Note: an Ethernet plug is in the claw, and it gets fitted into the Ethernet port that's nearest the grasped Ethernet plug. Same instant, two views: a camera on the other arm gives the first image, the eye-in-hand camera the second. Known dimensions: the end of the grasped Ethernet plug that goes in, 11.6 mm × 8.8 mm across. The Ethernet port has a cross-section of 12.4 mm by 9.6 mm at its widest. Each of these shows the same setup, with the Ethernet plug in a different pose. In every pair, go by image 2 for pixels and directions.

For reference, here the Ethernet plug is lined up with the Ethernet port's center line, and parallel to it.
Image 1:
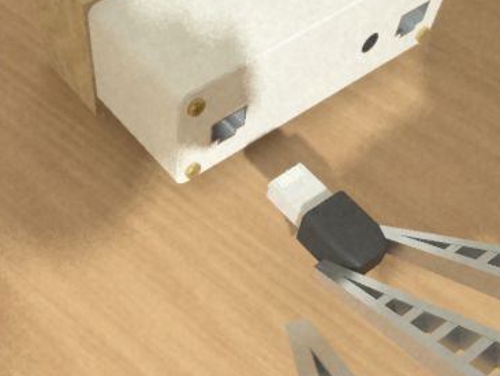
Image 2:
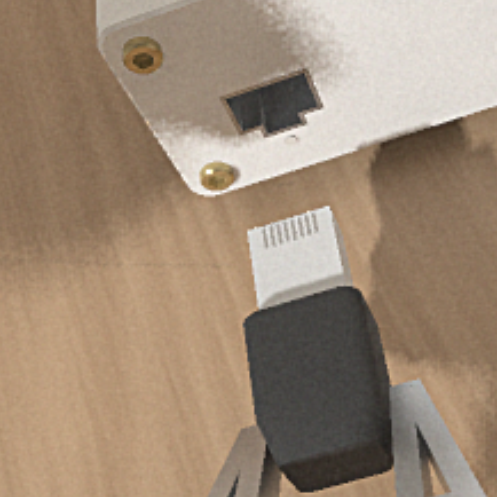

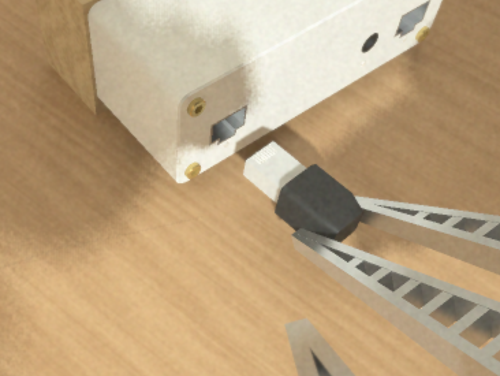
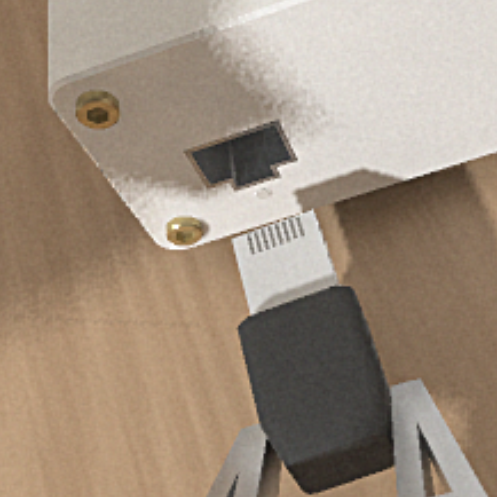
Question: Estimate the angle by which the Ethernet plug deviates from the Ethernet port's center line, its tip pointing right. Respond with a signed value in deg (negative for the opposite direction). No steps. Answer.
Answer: -5
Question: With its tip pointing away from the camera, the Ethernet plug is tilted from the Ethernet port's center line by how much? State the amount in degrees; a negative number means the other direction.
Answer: 1
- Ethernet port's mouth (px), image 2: [241, 155]
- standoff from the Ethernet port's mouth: 11.9 mm

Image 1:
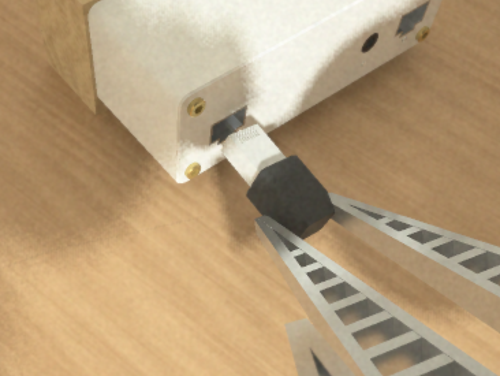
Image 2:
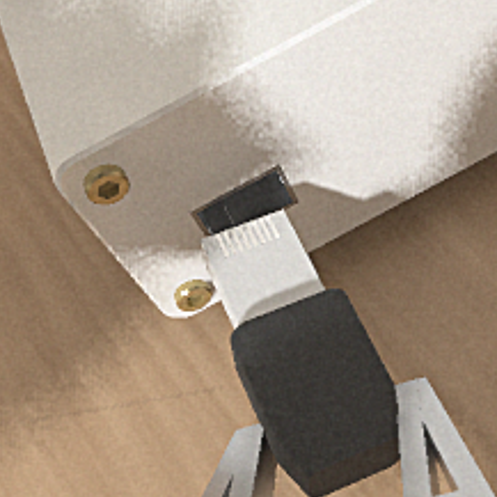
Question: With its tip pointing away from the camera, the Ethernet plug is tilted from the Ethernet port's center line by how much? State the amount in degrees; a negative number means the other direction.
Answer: -8
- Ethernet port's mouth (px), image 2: [245, 207]
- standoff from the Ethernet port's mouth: 6.8 mm

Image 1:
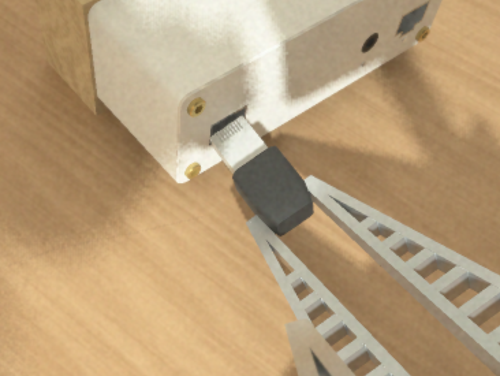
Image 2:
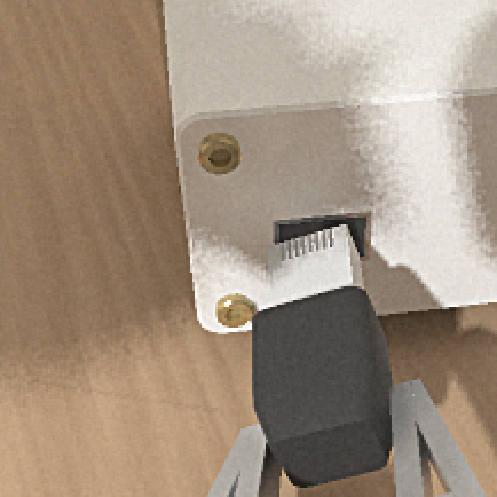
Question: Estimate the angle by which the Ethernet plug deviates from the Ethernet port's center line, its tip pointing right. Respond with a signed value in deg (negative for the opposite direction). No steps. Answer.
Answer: 6
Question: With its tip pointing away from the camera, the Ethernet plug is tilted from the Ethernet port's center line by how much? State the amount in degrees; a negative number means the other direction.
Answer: -2
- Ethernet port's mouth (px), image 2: [322, 240]
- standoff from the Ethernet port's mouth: 1.5 mm
